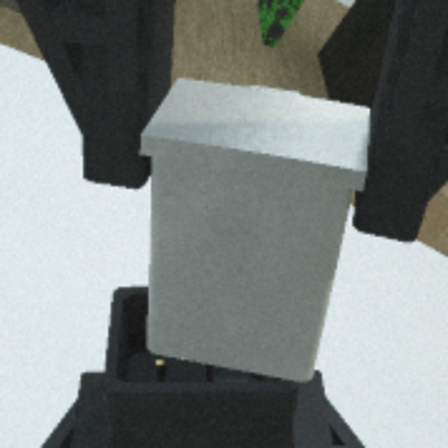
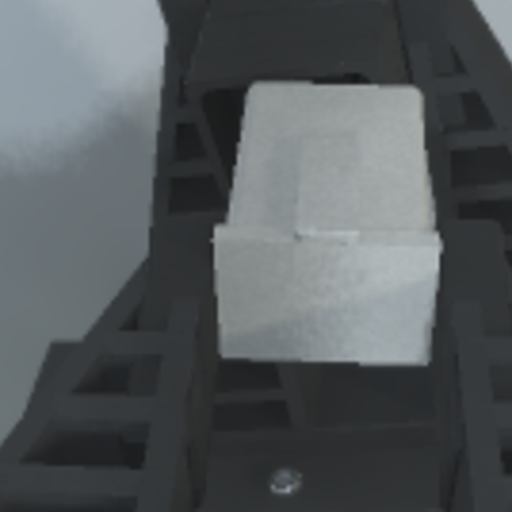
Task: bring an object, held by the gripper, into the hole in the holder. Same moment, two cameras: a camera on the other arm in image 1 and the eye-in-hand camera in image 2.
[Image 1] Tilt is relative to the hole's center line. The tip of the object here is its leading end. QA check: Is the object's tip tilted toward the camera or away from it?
The tip is tilted 4° toward the camera.
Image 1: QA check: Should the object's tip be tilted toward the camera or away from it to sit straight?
The tip should be tilted 4° away from the camera.
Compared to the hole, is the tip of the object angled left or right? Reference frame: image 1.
Left.
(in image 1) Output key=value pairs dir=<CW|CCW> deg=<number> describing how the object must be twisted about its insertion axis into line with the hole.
dir=CCW deg=12
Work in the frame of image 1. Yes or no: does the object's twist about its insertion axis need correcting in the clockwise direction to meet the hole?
No
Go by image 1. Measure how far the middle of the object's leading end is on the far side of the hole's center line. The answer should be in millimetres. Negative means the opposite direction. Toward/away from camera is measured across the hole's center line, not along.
0.0
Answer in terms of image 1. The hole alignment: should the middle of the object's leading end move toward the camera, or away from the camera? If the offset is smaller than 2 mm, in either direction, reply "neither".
neither
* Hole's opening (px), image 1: (200, 334)
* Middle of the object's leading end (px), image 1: (238, 328)
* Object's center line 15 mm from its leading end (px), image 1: (251, 220)
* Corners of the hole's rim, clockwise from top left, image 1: (123, 293), (277, 292), (287, 381), (115, 383)
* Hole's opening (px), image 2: (296, 134)
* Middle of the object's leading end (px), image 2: (333, 138)
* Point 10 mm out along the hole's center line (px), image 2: (286, 194)
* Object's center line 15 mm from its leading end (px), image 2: (329, 224)
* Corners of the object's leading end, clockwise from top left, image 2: (247, 80), (422, 85), (414, 192), (251, 187)
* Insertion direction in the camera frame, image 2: [0.11, -0.70, 0.70]
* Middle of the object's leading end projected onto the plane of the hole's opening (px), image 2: (334, 131)
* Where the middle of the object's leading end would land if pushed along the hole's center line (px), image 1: (237, 335)
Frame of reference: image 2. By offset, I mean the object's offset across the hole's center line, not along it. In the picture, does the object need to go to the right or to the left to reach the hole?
It needs to go to the left.
